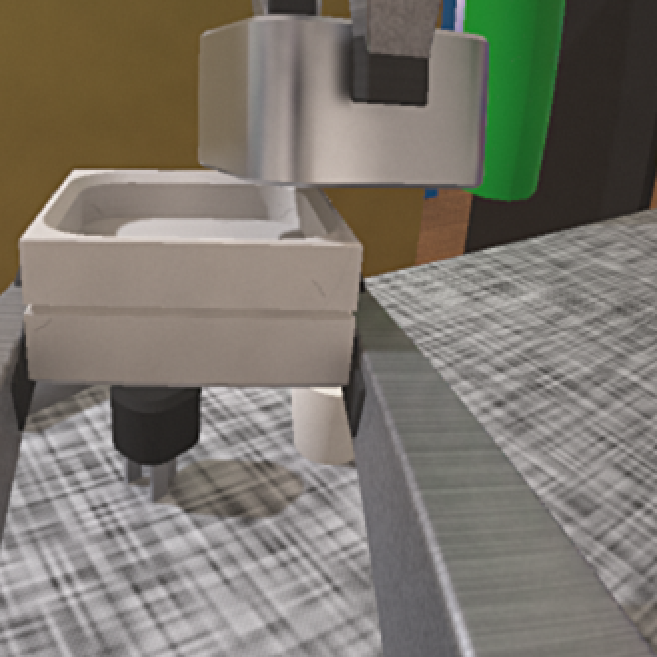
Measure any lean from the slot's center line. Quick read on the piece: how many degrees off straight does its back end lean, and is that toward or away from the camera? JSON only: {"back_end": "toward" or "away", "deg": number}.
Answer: {"back_end": "away", "deg": 6}

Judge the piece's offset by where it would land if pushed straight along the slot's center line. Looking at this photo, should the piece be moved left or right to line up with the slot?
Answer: It should be moved left.
